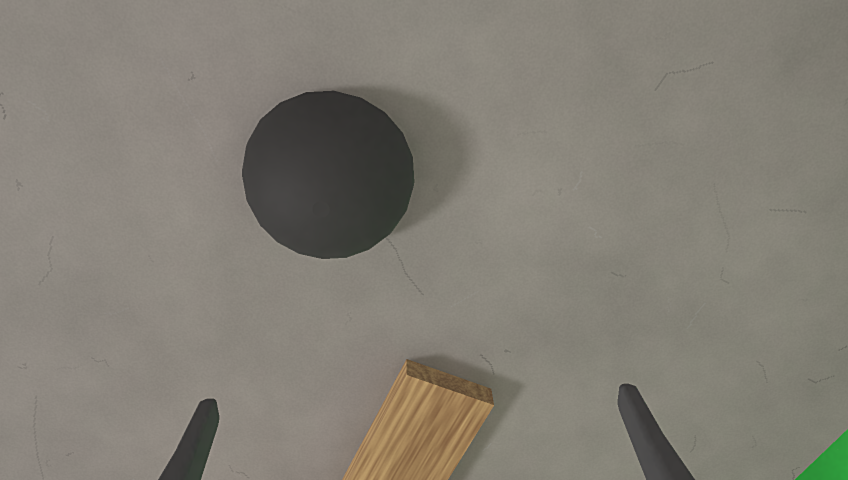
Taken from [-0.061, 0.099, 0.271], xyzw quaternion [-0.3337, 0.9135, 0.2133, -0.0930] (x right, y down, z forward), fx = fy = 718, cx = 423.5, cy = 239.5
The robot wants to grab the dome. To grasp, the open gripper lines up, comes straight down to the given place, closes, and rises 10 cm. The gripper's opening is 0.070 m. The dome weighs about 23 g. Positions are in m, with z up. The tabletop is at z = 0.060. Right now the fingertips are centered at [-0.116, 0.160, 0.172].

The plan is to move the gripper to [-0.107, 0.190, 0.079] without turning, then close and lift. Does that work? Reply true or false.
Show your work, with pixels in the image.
Open fingertips: [206, 252] and [440, 244]
Their height above the table: 0.019 m
Way in: clear.
The fingers overlap it by 0.004 m from their tips.
They meet a corner or a slope.
That's too steep for friction to hold.
Answer: false

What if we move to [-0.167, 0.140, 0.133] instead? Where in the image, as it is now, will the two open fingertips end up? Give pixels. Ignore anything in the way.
[489, 356] and [784, 346]

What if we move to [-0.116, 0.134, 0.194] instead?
[286, 403] and [803, 384]

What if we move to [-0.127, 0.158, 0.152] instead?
[292, 367] and [637, 355]

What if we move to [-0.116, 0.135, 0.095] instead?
[340, 152] and [610, 144]
